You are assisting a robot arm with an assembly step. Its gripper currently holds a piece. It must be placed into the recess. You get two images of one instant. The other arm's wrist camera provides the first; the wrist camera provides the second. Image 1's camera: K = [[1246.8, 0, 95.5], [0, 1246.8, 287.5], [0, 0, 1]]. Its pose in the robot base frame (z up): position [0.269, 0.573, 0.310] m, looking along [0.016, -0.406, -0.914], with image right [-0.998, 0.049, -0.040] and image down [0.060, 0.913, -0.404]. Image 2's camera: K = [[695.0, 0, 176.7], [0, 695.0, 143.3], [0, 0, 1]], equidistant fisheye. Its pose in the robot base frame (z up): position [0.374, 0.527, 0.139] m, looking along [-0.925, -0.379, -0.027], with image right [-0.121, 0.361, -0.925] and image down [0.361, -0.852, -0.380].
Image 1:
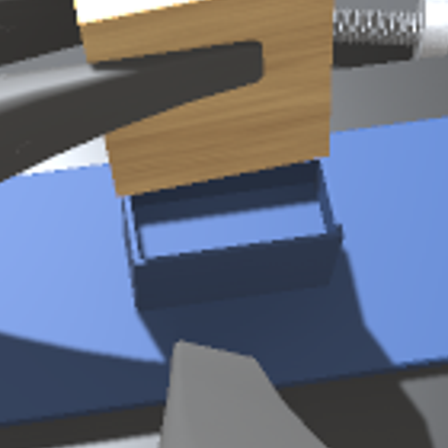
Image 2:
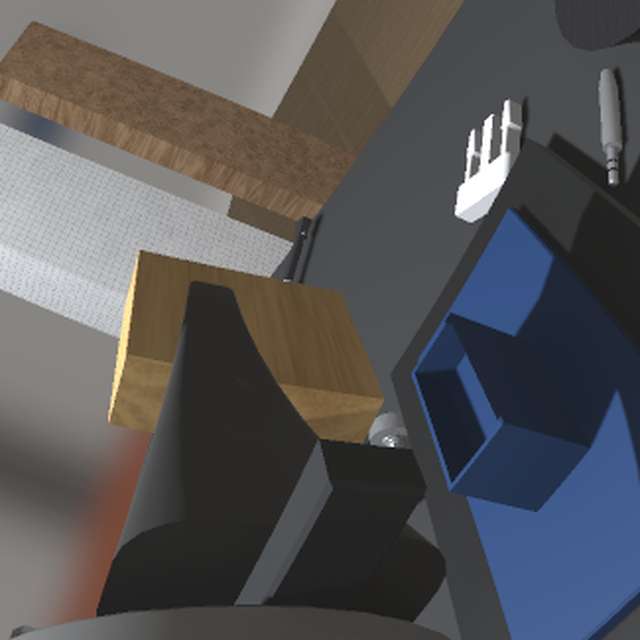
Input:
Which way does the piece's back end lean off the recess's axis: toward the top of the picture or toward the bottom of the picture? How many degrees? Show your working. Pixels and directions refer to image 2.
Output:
Leading end at (347, 370)
50 mm back along its center line: (138, 331)
If it were straight, that would be at (148, 297)
The difference has a component of 36.0 px toward the bottom of the picture
At about 4.45 px/mm, that's 36.0 / 4.45 = 8.1 mm
Its back end leans asin(8.1 / 50) = 9° that way, so its leading end points toward the top of the picture
Answer: 9 degrees down
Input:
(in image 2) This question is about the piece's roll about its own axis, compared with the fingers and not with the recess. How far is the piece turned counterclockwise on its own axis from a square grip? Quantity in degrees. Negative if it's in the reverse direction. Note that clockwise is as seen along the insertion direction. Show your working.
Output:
Across its leading end, its midline runs from (334, 400) to (361, 339)
Square in the fingers, that would run from (334, 400) to (361, 339)
So it's rolled about 0°
Answer: 0
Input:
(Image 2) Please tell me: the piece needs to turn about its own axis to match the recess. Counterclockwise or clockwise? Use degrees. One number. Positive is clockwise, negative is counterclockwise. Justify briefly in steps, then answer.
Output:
Across its leading end, its midline runs from (334, 400) to (361, 339)
Matched to the recess, that would run from (334, 399) to (361, 339)
So it's rolled about 1° counterclockwise
Answer: 1
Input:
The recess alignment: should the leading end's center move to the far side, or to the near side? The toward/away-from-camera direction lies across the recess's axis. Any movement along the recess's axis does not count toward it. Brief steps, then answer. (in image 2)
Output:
Image 2: leading end at (347, 370), recess at (451, 395)
Image 1: leading end at (214, 144), recess at (231, 208)
Let g be the gap along the axis, d the offset away from image 2's camera, and s the offset downward in image 2
s ≈ 2.4 mm
In image 2 it looks 25.2 mm out along the axis: 0.87 g + 0.5 d = 25.2
In image 1 it looks -5.2 mm across the axis (right is positive): 0.69 d - 0.72 s = -5.2
Solving: g = 31.9 mm, d = -5.0 mm
Answer: Far side
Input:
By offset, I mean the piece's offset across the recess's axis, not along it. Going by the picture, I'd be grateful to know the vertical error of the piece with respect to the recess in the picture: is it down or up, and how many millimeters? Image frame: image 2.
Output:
Down, 2.4 mm
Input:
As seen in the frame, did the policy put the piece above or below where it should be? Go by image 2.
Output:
Below
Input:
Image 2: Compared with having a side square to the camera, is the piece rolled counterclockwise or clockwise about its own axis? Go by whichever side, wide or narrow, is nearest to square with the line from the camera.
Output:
Clockwise
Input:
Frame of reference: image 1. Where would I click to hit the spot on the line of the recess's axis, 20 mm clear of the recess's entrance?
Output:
(236, 166)
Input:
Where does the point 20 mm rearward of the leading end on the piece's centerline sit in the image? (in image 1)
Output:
(208, 83)
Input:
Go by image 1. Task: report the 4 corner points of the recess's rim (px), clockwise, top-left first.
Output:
(127, 185), (319, 159), (337, 231), (139, 259)
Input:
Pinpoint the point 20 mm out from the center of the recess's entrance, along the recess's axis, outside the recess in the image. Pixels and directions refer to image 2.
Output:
(386, 373)
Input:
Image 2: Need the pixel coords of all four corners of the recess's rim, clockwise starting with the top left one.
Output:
(449, 318), (498, 423), (451, 483), (414, 372)
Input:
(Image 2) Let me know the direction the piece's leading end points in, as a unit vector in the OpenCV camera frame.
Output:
[0.97, 0.23, 0.06]
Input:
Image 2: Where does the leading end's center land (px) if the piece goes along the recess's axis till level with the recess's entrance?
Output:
(457, 407)
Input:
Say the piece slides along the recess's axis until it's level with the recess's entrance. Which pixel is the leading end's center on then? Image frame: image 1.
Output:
(208, 213)
